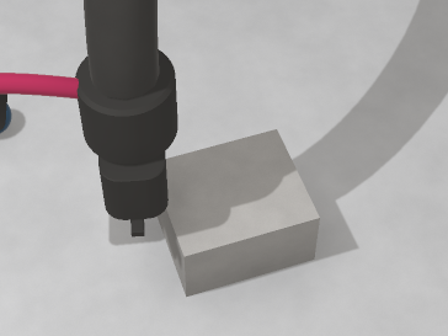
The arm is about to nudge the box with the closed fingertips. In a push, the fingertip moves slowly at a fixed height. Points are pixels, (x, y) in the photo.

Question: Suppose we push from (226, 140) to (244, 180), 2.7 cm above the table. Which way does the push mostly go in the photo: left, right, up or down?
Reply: down

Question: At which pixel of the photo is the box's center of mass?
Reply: (232, 211)

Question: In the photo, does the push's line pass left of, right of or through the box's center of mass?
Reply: Right of it

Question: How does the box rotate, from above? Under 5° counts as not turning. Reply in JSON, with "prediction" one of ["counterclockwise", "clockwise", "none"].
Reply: {"prediction": "clockwise"}
